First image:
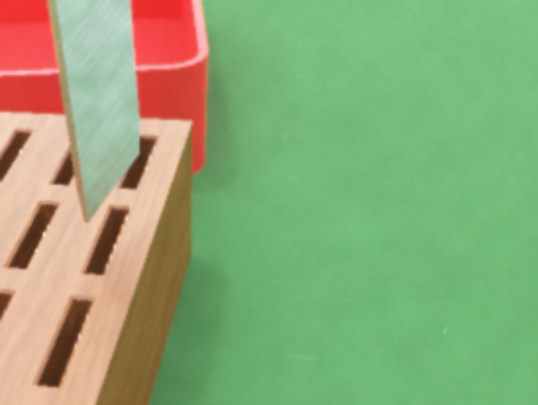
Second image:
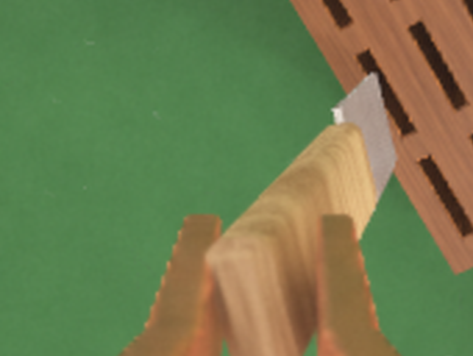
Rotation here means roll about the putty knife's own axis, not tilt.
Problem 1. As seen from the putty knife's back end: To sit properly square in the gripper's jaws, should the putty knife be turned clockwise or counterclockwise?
Clockwise
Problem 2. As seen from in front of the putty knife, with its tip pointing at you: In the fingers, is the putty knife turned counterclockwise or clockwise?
Clockwise
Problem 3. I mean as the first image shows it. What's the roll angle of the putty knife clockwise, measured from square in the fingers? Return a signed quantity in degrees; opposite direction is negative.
-14.3
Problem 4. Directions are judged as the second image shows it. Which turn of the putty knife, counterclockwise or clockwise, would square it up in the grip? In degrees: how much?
14.3° clockwise
